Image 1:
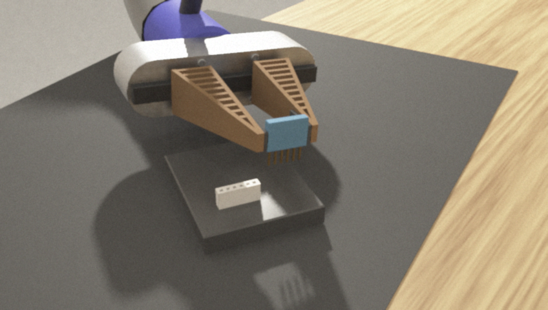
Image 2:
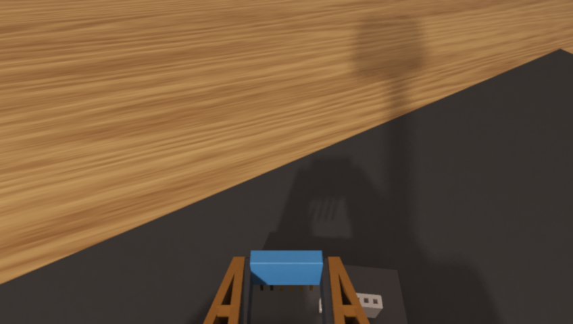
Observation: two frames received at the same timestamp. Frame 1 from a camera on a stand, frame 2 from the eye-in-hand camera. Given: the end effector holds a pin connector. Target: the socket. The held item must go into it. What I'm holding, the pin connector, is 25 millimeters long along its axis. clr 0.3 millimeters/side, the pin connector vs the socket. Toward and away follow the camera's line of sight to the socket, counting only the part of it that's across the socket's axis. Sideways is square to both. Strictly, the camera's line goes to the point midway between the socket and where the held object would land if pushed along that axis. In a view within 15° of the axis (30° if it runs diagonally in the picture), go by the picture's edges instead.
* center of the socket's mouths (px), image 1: (238, 186)
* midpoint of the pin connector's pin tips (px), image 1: (283, 162)
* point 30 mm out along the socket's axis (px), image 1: (235, 134)
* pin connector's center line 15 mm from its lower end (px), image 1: (285, 136)
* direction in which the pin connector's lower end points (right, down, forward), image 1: [-0.06, 0.88, 0.48]
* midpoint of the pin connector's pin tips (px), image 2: (286, 289)
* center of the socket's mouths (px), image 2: (352, 299)
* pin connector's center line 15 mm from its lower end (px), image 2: (286, 270)
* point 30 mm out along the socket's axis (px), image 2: (374, 260)
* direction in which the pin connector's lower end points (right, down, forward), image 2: [0.00, 0.68, 0.73]
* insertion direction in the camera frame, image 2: [-0.09, 0.70, 0.71]
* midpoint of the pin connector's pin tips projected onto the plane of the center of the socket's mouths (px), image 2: (284, 297)
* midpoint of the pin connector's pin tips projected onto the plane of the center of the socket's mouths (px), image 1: (283, 173)
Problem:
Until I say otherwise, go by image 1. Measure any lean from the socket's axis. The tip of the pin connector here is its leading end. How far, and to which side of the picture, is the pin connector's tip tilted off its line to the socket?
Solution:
4° to the left
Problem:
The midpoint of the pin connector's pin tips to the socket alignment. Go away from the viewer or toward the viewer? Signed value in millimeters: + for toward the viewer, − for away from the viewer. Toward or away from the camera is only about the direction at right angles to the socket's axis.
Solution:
10.7
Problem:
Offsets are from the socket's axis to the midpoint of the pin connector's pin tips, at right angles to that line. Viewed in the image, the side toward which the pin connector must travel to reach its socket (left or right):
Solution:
Left
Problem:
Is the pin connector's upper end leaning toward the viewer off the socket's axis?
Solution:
no
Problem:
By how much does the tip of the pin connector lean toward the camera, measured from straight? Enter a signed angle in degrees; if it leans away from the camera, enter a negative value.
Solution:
4°
